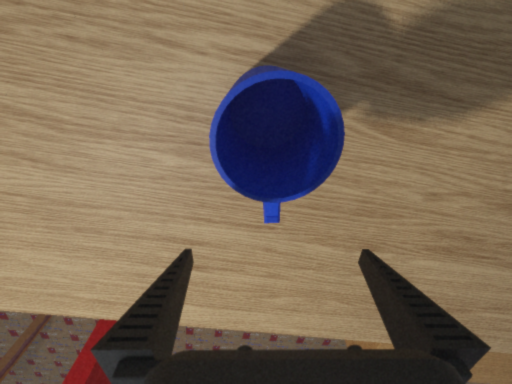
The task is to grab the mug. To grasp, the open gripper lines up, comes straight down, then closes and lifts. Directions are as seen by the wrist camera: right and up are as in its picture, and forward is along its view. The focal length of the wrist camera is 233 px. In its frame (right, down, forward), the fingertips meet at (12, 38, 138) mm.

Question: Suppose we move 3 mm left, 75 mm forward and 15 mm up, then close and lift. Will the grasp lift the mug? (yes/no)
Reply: no

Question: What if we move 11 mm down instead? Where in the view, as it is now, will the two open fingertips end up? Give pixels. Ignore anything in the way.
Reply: (192, 274) and (359, 274)

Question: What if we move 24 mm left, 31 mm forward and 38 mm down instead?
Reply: (170, 296) and (307, 296)

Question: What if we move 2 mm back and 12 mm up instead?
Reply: (192, 234) and (361, 235)

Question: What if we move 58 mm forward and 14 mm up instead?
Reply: (211, 219) and (329, 220)
